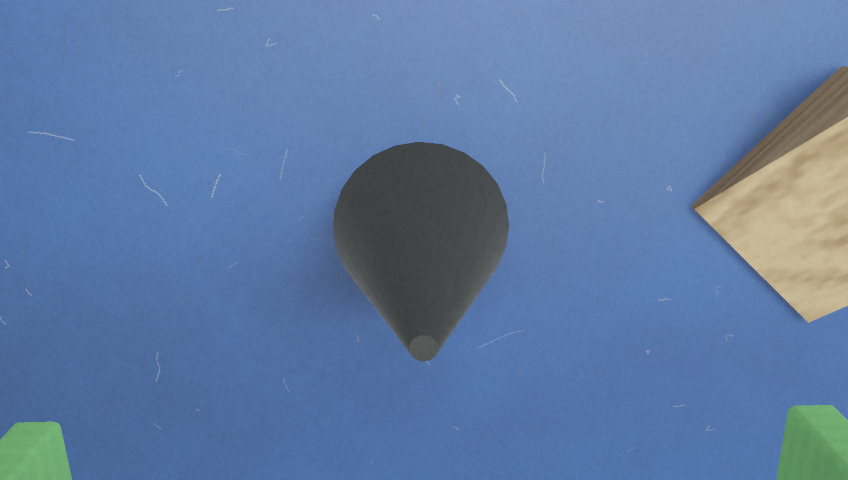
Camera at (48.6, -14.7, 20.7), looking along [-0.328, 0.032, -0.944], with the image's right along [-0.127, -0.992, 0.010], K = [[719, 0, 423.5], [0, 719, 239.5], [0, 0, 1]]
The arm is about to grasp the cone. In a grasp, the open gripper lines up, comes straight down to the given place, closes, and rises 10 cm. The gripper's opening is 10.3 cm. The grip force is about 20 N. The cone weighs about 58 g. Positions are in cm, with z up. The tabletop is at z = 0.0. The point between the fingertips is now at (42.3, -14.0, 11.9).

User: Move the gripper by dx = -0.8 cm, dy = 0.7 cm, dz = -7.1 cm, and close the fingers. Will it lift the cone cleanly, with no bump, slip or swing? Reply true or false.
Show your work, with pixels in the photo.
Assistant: Open fingertips: (185, 307) and (610, 298)
Their height above the table: 4.8 cm
Way in: clear.
The fingers overlap it by 2.9 cm from their tips.
Width at the pads: 2.3 cm
Once gripped, the pads press on it about 15° from head-on.
Weight: about 58 g
Center of mass: (421, 253), 0.3 cm horizontally from the middle of where it's gripped
The pads can hold that.
Answer: true
